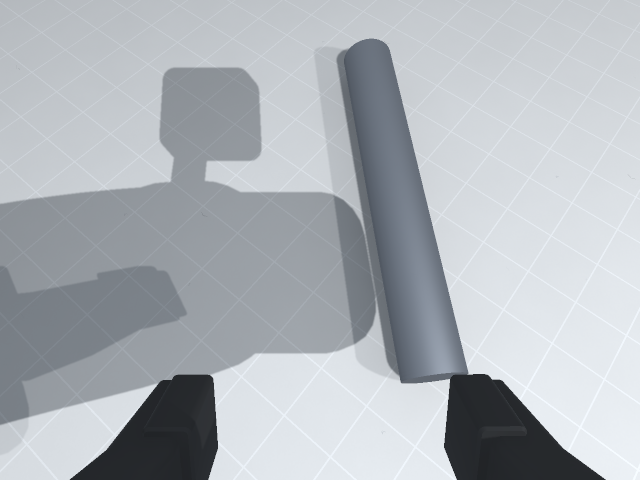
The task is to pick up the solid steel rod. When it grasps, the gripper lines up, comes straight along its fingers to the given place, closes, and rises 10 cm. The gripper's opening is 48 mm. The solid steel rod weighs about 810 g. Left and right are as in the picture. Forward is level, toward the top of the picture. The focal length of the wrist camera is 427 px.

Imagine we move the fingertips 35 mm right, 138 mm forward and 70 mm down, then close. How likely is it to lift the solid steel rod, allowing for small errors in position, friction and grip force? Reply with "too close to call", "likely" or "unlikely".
unlikely

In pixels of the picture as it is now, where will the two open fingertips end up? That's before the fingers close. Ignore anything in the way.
(346, 121) and (443, 121)

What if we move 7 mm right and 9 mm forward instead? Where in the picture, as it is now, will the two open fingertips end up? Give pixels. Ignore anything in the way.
(253, 367) and (473, 367)

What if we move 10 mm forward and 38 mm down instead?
(246, 383) and (407, 383)

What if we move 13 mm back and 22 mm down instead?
(230, 474) and (428, 473)
